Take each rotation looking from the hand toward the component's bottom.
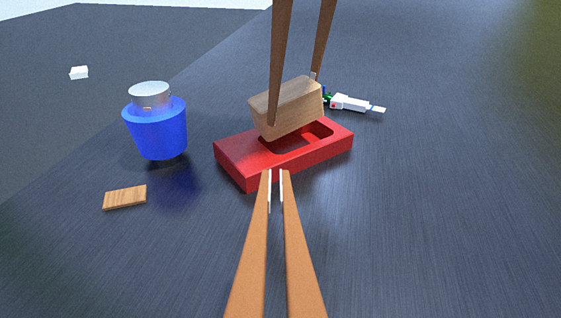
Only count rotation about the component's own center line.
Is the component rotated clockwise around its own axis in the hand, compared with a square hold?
Yes
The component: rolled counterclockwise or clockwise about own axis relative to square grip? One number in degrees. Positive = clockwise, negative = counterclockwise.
30.2
